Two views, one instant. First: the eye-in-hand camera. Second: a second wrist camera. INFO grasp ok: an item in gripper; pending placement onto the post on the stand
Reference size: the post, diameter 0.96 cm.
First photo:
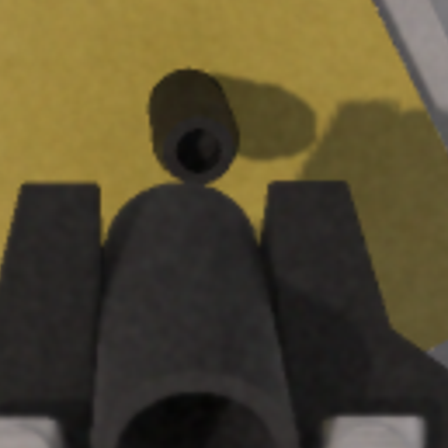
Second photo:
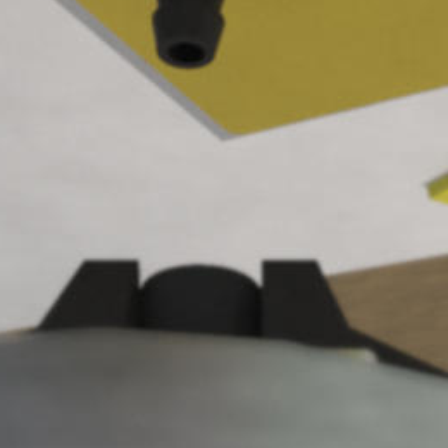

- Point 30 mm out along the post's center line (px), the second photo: (168, 287)
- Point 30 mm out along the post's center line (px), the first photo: (222, 244)
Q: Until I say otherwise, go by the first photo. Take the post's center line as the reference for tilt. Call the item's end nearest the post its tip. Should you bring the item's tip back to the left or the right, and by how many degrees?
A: The left, 2°
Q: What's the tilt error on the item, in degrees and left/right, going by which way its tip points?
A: 2° right
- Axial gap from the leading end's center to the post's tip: 0.0303 m
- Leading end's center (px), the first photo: (180, 251)
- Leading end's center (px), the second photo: (201, 288)
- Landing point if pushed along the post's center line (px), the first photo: (165, 156)
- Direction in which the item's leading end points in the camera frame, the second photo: [0.00, -0.78, 0.62]
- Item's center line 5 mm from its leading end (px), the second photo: (199, 335)
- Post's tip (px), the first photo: (198, 151)
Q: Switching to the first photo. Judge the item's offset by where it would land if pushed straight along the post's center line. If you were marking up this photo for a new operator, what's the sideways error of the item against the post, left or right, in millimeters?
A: Left, 3.5 mm
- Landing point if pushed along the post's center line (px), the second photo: (213, 51)
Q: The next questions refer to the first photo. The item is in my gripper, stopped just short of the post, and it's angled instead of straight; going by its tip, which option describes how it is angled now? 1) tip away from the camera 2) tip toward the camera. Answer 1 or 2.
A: 2
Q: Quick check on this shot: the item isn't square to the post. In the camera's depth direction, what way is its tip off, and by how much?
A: Toward the camera, 5°
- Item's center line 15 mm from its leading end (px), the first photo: (186, 339)
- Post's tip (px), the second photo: (186, 53)
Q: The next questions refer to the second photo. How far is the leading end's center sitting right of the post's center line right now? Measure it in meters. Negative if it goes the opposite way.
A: +0.0034
